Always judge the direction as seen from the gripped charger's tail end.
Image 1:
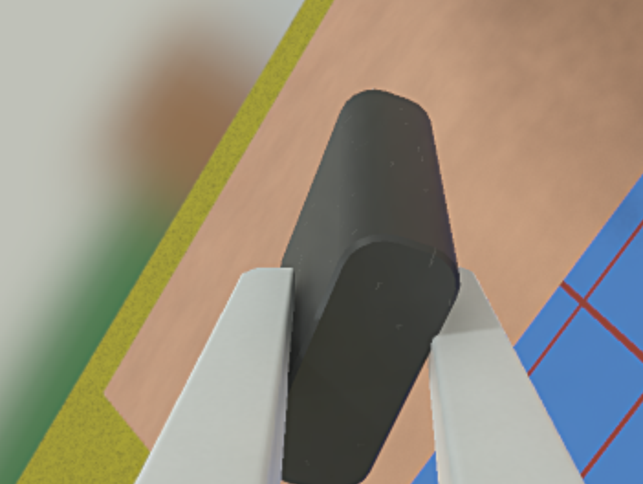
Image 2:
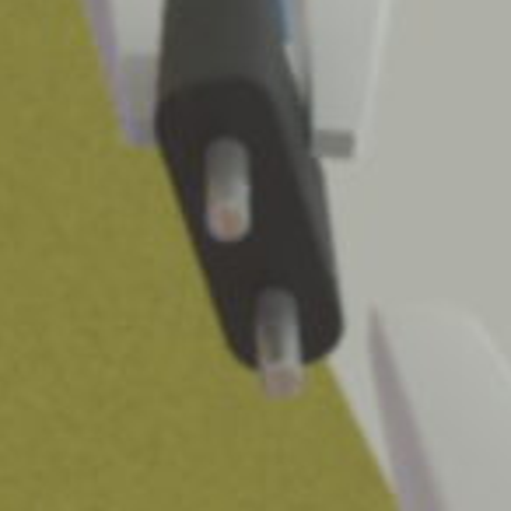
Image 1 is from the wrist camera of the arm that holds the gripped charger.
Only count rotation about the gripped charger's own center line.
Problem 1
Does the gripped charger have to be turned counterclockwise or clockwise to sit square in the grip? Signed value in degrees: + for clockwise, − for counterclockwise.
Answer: -21
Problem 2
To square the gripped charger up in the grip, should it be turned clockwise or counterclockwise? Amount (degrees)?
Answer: counterclockwise, 21 degrees
